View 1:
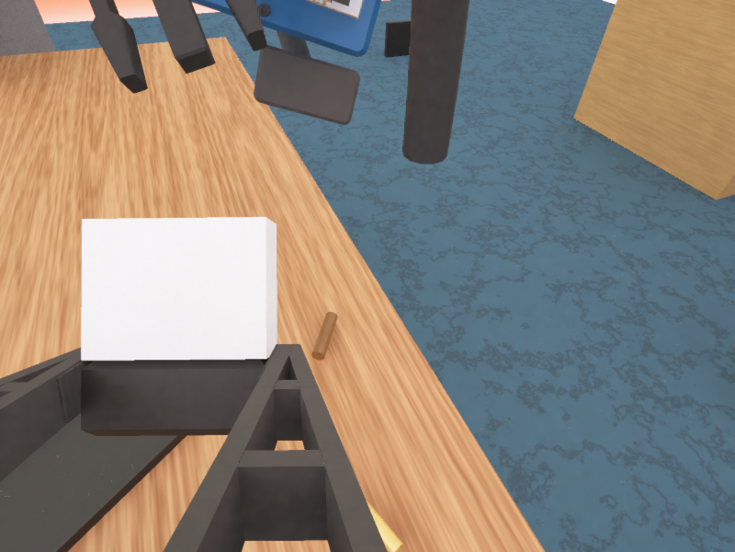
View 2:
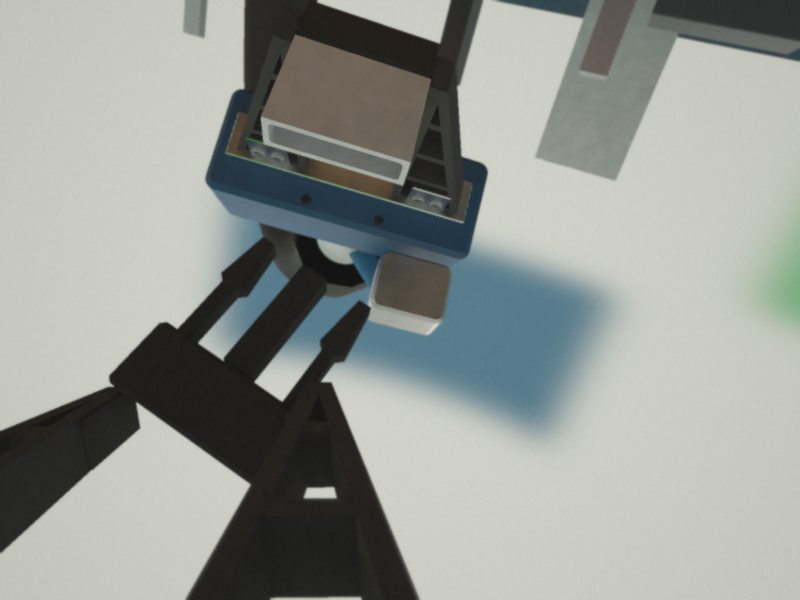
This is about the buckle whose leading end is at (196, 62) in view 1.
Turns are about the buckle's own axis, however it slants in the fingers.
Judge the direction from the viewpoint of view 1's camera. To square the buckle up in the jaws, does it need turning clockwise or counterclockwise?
clockwise

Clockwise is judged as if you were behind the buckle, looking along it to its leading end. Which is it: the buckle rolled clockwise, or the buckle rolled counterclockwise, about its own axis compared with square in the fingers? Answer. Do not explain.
clockwise

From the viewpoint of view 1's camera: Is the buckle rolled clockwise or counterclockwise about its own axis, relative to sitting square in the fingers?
counterclockwise

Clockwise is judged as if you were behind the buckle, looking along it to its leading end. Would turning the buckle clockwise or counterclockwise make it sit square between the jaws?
counterclockwise
